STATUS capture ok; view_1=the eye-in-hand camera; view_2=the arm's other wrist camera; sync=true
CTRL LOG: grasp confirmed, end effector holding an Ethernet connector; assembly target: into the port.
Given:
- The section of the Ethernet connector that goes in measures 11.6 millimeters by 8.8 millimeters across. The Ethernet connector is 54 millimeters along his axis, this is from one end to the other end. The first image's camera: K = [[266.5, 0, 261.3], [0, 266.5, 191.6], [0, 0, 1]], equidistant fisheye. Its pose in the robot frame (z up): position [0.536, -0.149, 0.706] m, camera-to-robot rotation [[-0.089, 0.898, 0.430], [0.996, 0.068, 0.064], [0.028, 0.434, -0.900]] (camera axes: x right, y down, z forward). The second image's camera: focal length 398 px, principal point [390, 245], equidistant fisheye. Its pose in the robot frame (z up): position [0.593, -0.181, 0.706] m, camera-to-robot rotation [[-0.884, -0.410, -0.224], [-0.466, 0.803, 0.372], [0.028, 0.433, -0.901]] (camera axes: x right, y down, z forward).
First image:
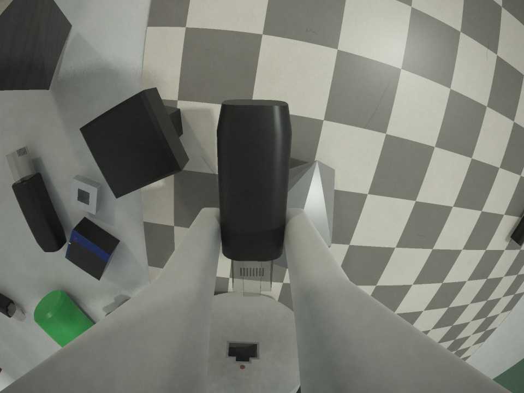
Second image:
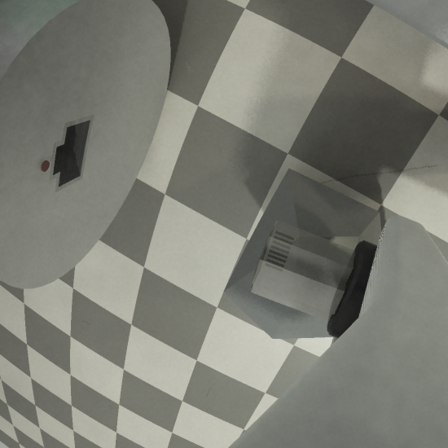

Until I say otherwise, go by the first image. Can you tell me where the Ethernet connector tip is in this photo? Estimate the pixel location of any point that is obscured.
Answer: [251, 284]
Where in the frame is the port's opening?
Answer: [242, 350]
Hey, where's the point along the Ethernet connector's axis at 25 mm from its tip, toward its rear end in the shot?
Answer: [252, 216]
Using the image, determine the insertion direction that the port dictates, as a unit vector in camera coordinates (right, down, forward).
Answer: [-0.09, 0.90, 0.43]
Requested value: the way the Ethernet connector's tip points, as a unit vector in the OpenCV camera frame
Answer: [-0.03, 0.90, 0.43]
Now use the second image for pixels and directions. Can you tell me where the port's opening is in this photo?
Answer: [73, 153]
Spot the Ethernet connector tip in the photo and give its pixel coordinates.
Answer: [263, 255]
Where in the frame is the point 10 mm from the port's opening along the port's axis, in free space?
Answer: [110, 172]
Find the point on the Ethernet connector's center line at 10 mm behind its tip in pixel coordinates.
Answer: [316, 276]
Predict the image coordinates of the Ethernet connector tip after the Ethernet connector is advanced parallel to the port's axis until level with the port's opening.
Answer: [68, 160]
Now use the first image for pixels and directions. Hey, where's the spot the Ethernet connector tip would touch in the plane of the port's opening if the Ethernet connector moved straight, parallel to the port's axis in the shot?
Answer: [245, 352]
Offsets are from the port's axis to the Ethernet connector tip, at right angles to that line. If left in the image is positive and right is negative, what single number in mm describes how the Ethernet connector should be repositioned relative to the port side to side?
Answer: +1.2 mm
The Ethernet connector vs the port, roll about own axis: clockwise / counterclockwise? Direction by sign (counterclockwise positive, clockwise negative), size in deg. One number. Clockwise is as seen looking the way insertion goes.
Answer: 0
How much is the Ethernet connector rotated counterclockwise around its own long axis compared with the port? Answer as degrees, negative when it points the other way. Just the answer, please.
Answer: 0
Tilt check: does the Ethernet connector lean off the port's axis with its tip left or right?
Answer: right
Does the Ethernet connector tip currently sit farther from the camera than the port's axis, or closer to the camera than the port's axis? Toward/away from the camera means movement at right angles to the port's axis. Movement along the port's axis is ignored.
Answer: closer
